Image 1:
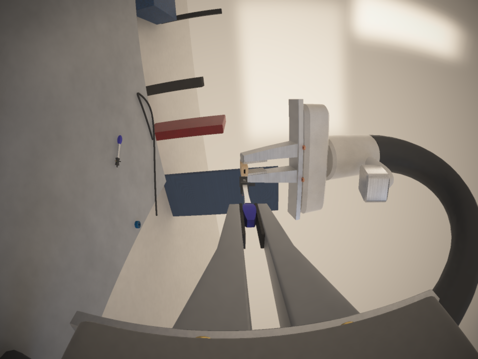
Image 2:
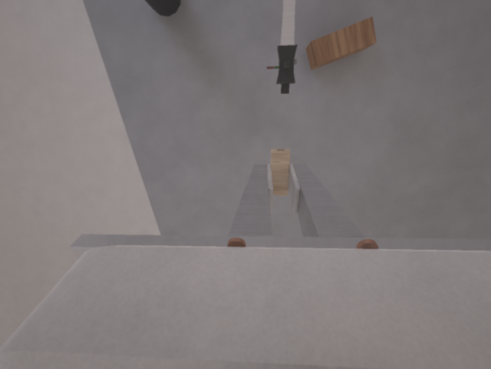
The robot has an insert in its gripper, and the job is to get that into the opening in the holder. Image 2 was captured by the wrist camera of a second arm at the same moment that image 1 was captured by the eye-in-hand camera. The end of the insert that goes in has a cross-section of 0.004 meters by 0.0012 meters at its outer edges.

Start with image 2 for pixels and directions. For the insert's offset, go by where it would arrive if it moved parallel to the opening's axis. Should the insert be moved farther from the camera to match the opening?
No
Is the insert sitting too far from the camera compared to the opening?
Yes
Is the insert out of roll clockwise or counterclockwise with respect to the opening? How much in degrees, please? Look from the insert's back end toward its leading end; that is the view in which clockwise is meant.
Can't tell exactly from this view: probably between 34° clockwise and 21° counterclockwise. A closer look or another angle would help.
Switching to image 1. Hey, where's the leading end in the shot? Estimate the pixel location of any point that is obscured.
x=243, y=179
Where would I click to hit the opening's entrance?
x=244, y=171
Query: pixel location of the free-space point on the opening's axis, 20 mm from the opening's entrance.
x=246, y=178
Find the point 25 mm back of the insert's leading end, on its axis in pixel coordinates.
x=245, y=191
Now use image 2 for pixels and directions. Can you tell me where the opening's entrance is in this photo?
x=280, y=149
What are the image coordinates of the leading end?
x=284, y=93
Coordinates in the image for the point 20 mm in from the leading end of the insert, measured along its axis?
x=287, y=45
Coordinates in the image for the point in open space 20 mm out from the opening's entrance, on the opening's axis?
x=282, y=108
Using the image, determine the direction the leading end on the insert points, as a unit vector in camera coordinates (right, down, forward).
[0.01, 0.94, 0.34]
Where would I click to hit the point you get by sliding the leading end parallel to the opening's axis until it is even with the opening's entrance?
x=282, y=148
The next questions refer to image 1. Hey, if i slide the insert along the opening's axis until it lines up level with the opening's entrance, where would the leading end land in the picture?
x=241, y=170
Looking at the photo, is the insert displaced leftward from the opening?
Yes
